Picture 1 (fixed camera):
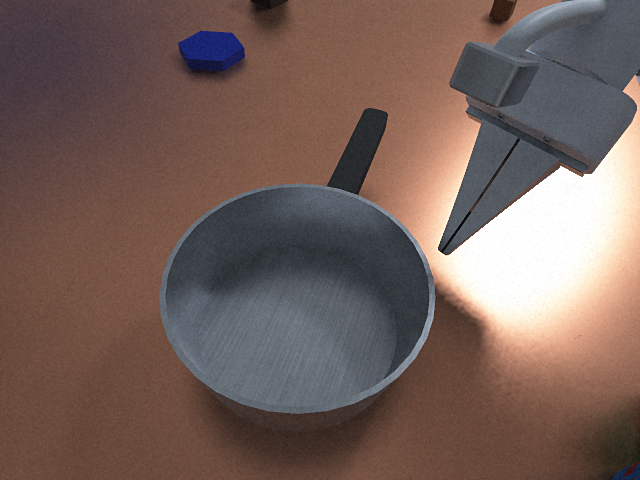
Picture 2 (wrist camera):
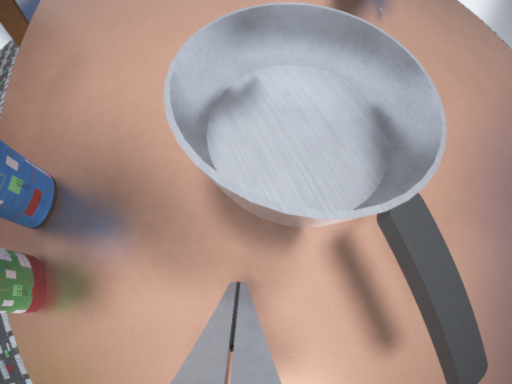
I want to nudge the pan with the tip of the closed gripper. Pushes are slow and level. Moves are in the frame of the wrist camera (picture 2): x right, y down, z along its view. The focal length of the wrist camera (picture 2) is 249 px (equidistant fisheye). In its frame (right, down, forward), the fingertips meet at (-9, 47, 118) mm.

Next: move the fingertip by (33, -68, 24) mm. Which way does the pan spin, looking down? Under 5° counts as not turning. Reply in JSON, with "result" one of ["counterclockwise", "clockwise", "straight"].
{"result": "straight"}

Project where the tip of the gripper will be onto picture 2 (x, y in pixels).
(297, 156)
